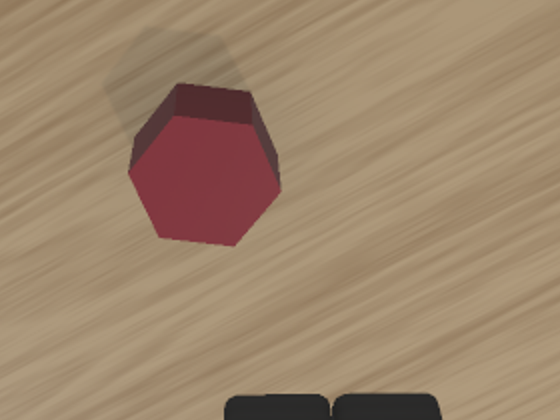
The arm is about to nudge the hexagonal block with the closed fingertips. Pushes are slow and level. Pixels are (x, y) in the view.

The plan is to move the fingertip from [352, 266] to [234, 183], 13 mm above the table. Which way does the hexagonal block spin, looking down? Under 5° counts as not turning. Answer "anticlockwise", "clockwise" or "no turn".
no turn
